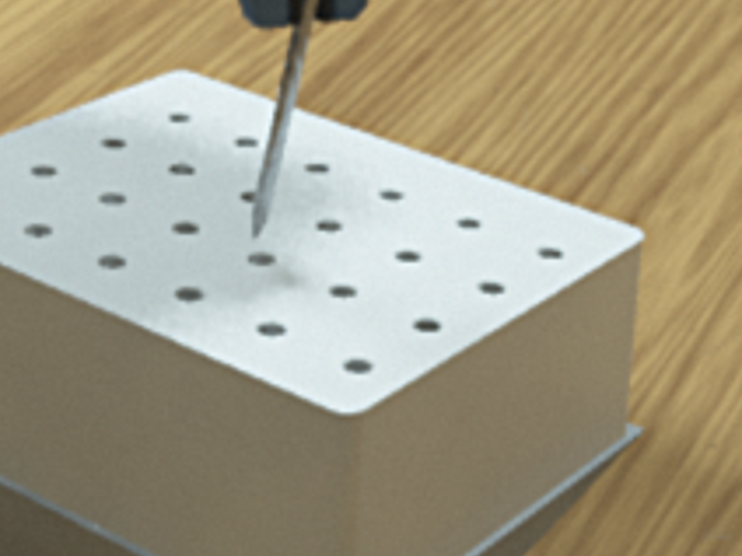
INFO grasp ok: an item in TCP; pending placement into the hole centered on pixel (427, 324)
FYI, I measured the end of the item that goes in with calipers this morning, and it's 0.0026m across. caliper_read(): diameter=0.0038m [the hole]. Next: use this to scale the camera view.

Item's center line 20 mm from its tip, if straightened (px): [260, 103]
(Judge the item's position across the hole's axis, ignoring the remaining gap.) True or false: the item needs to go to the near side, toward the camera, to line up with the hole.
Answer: True
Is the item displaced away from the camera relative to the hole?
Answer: Yes
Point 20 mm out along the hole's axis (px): [436, 184]
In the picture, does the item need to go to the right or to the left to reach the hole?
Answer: It needs to go to the right.
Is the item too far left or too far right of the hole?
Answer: left
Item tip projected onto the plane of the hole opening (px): [253, 266]
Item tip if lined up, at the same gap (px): [429, 296]
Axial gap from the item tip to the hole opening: 4.0 mm
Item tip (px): [254, 239]
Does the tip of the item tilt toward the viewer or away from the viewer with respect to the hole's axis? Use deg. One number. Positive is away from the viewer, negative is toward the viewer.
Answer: 5
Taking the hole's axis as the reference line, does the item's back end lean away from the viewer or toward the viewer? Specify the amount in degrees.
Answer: 5° toward
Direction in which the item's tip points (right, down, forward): [-0.24, 0.92, 0.31]
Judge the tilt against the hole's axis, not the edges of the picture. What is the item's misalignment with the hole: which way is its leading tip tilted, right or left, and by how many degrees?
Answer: Left, 9 degrees
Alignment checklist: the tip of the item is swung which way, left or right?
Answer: left
